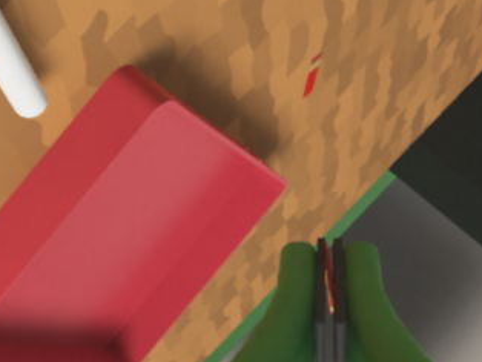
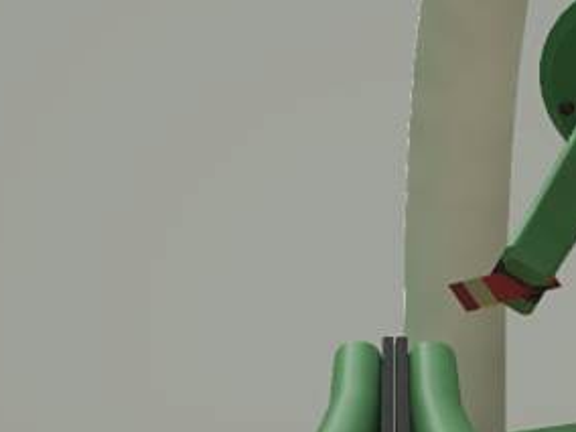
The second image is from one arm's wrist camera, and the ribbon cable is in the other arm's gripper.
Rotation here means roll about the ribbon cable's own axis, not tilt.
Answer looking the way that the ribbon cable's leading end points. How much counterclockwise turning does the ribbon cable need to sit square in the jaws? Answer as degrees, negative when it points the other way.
-8
